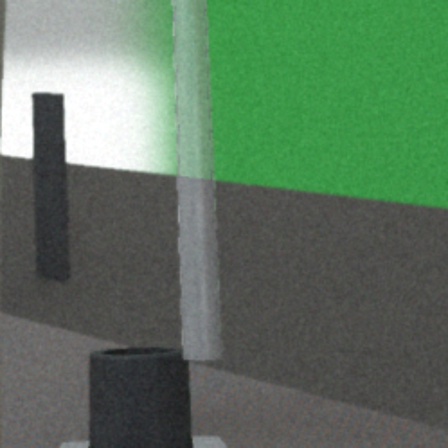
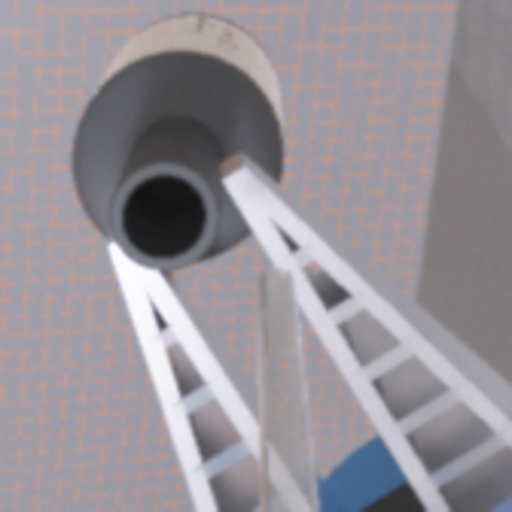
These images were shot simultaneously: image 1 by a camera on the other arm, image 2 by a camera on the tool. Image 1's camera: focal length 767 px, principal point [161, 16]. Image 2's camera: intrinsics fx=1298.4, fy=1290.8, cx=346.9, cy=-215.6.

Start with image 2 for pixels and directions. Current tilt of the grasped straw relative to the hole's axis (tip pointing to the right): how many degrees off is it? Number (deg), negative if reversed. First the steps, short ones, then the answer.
Tip at [276, 286]
50 mm back along its center line: [285, 439]
If it were straight, that would be at [281, 442]
The difference has a component of 3.2 px to the right
At about 8.85 px/mm, that's 3.2 / 8.85 = 0.4 mm
Its back end leans asin(0.4 / 50) = 0° that way
Answer: 0

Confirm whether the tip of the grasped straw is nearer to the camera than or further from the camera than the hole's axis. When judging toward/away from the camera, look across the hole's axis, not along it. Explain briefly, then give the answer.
Image 2: tip at [276, 286], hole at [164, 216]
Image 1: tip at [202, 358], hole at [138, 351]
Let g be the gap along the axis, d the offset away from image 2's camera, and s the offset to the right in image 2
s ≈ 17.7 mm
In image 2 it looks 6.3 mm out along the axis: 0.29 g + 0.95 d - 0.14 s = 6.3
In image 1 it looks -1.3 mm out along the axis: 1.0 g - 0.07 d - 0.05 s = -1.3
Solving: g = 0.2 mm, d = 9.2 mm
Answer: further

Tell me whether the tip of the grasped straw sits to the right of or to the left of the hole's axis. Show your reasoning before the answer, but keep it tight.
Tip at [276, 286], hole at [164, 216]
Gap along the axis ≈ 0.2 mm
Pushed straight in, it lands at [276, 285]
Its miss has a component of 117.7 px to the right
Scale that way ≈ 6.63 px/mm
Offset = 117.7 / 6.63 = 17.8 mm
Answer: right
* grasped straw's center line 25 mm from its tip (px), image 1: [196, 185]
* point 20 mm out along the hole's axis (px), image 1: [136, 228]
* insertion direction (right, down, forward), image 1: [0.03, 0.95, -0.32]
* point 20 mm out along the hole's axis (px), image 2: [153, 261]
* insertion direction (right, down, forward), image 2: [-0.07, 0.03, 1.00]
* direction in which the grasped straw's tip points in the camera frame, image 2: [-0.08, 0.04, 1.00]
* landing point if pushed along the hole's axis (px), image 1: [202, 359]
